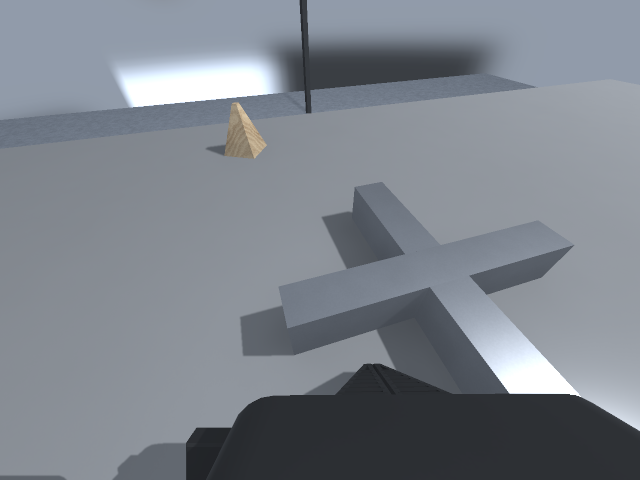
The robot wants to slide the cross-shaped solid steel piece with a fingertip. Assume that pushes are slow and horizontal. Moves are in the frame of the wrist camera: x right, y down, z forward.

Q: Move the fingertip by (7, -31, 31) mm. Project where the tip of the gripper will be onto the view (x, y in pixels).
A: (372, 291)

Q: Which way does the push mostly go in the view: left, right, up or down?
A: up

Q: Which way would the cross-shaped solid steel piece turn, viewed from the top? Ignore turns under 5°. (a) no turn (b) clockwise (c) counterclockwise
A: b
